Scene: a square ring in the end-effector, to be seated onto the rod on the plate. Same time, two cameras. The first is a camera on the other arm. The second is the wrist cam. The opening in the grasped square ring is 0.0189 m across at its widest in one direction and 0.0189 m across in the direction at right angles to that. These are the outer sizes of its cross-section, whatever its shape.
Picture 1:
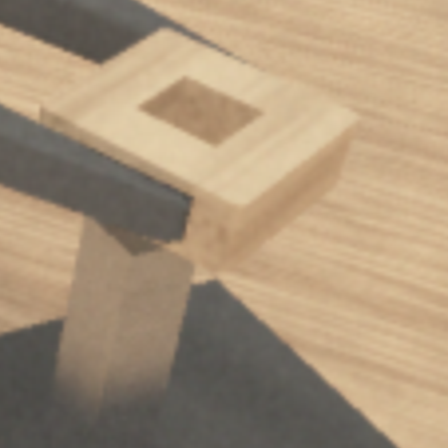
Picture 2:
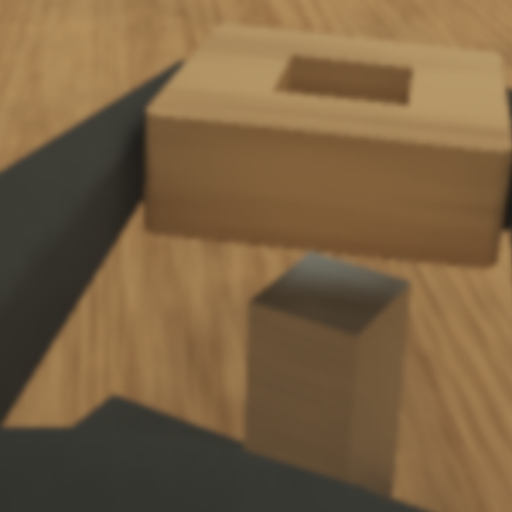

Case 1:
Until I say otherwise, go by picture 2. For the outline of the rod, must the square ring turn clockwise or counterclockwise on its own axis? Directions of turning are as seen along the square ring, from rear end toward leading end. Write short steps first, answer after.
Across its leading end, its midline runs from (182, 167) to (492, 200)
Matched to the rod, that would run from (206, 147) to (482, 223)
So it's rolled about 22° counterclockwise
Answer: clockwise
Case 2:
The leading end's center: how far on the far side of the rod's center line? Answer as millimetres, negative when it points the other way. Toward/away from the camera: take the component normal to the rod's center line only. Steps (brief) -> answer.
Picture 2: leading end at (337, 183), rod at (332, 290)
Picture 1: leading end at (183, 178), rod at (143, 225)
Let g be the gap along the axis, d the offset away from picture 2's camera, and s the offset to the right in picture 2
s ≈ -0.2 mm
In picture 2 it looks 15.8 mm out along the axis: 0.87 g + 0.5 d = 15.8
In picture 1 it looks 5.9 mm across the axis (right is positive): 0.93 d - 0.37 s = 5.9
Solving: g = 14.6 mm, d = 6.3 mm
Answer: 6.3
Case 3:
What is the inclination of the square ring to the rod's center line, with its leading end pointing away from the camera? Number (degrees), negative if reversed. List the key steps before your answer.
If it were straight, the square ring would be seen about 66° from end-on
It's seen about 67° from end-on
Its rear end leans 67 - 66 = 1° away from the camera, so its leading end points toward the camera
Answer: -1
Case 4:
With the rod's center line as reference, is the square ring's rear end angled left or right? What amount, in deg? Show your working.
Leading end at (337, 183)
10 mm back along its center line: (343, 121)
If it were straight, that would be at (341, 122)
The difference has a component of 1.6 px right
At about 6.78 px/mm, that's 1.6 / 6.78 = 0.2 mm
Its rear end leans asin(0.2 / 10) = 1° that way, so its leading end points left
Answer: 1° right
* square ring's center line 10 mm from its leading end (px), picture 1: (193, 137)
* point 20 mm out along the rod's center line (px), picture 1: (160, 145)
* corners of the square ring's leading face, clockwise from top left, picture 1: (24, 173), (150, 92), (340, 183), (222, 279)
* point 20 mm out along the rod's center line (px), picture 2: (339, 168)
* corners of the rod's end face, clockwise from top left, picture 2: (248, 301), (310, 251), (411, 281), (357, 336)
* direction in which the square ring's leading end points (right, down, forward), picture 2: [-0.11, 0.95, 0.28]
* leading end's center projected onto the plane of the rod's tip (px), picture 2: (332, 270)
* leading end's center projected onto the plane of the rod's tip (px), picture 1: (169, 236)
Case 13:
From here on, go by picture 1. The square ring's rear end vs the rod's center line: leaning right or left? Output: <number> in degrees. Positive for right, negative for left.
1
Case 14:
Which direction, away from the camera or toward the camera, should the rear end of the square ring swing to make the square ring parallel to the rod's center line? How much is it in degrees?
2° away
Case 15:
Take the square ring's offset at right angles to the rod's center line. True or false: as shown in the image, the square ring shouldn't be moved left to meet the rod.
False
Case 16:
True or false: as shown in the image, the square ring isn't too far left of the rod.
True
